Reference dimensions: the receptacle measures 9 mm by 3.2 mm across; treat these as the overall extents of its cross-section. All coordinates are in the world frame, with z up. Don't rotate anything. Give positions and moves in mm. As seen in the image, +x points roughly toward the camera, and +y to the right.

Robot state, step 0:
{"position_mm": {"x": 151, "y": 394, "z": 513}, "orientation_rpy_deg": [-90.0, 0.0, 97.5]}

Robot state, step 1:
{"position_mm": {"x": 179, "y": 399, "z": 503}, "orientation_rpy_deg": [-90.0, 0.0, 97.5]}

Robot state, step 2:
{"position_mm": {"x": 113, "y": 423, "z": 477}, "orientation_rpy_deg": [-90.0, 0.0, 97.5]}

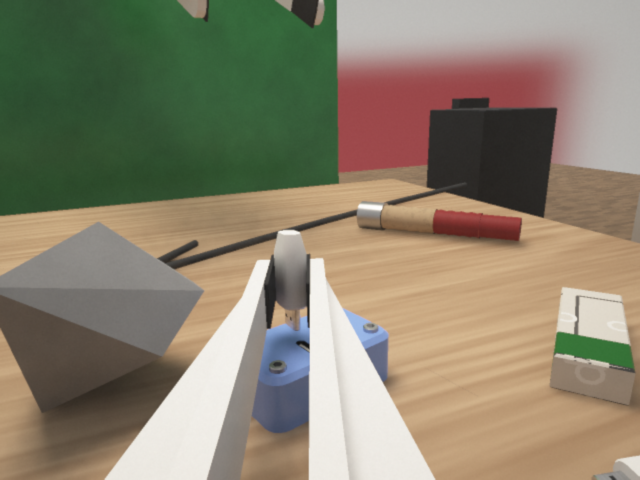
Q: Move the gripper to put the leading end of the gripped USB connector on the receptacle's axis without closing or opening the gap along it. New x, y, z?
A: {"x": 118, "y": 428, "z": 477}

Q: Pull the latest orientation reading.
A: [-90.0, 0.0, 97.5]

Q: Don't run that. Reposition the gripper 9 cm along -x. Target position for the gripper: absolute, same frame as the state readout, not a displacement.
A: {"x": 23, "y": 423, "z": 477}

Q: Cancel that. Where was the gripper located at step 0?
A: {"x": 151, "y": 394, "z": 513}
